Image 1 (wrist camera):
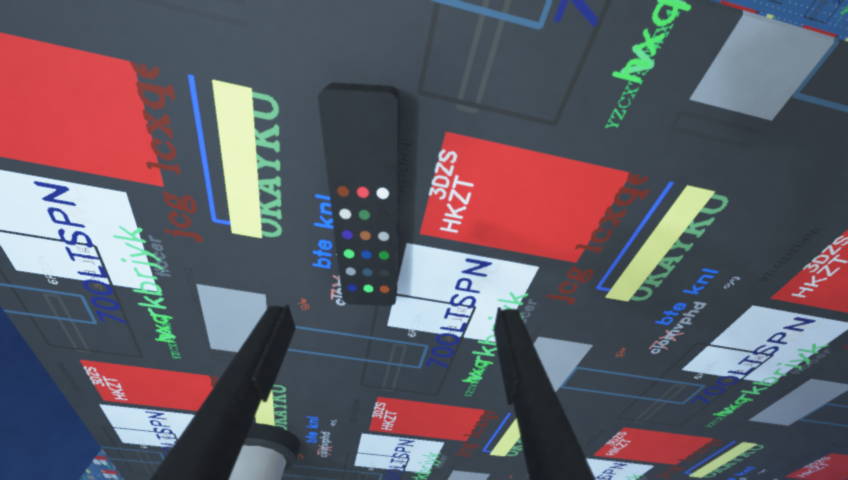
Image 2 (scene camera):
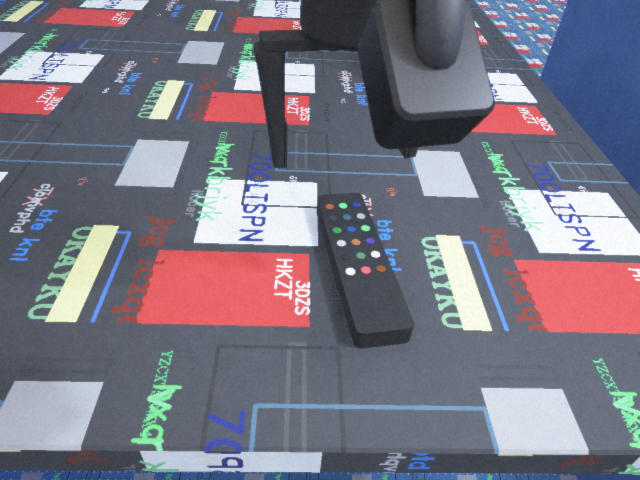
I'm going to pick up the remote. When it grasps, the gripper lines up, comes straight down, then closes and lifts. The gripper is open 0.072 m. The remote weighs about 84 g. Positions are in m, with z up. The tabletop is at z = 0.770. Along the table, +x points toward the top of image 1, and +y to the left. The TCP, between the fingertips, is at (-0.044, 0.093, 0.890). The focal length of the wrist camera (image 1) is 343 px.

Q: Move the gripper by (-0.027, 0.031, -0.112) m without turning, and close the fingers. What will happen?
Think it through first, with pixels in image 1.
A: Open fingertips: (308, 216) and (416, 217)
Their height above the table: 0.008 m
Way in: clear.
The fingers overlap it by 0.009 m from their tips.
Width at the pads: 0.041 m
Once gripped, the pads press on it head-on.
Weight: about 84 g
Center of mass: (366, 213), 0.002 m horizontally from the middle of where it's gripped
The pads can hold that.
Answer: It's held firmly, and lifts cleanly.
